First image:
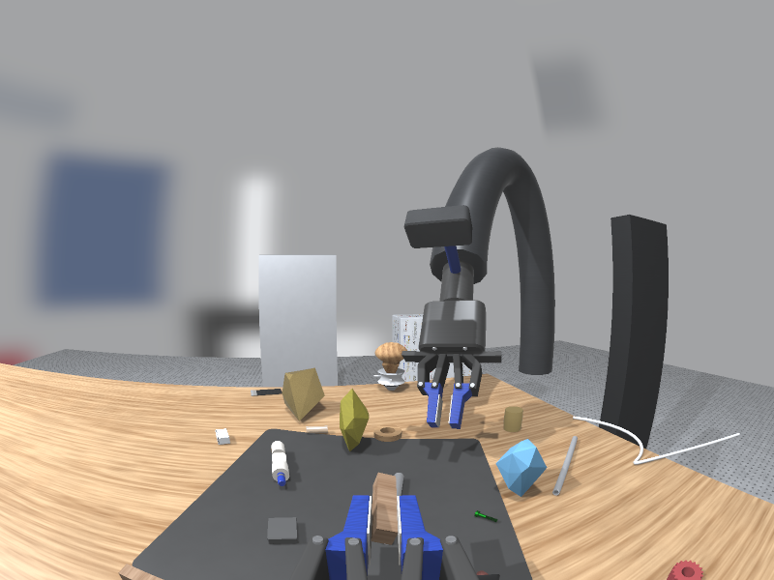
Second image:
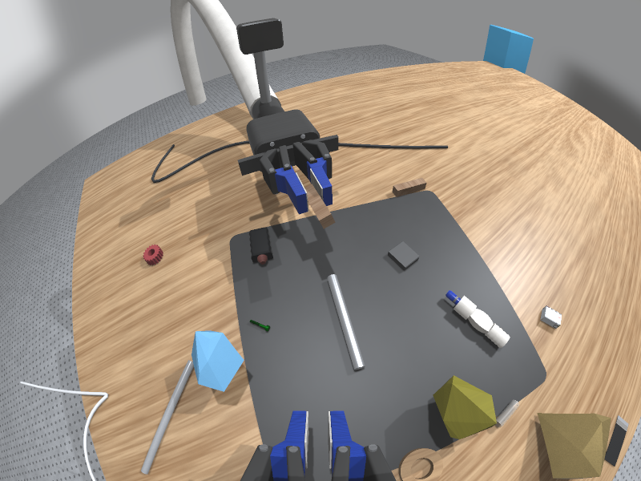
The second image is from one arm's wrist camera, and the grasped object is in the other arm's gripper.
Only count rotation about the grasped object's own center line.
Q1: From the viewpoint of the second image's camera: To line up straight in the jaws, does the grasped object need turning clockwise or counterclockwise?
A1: clockwise
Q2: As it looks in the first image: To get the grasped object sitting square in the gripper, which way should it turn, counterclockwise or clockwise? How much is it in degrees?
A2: 17° counterclockwise
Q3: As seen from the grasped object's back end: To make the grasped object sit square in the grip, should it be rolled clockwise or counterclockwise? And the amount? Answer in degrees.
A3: 17° counterclockwise
